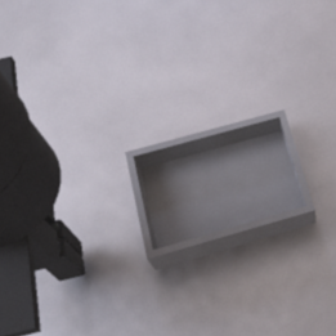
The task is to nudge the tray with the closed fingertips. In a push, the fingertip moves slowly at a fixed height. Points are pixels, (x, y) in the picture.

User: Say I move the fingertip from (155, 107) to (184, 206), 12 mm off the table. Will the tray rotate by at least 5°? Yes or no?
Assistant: Yes
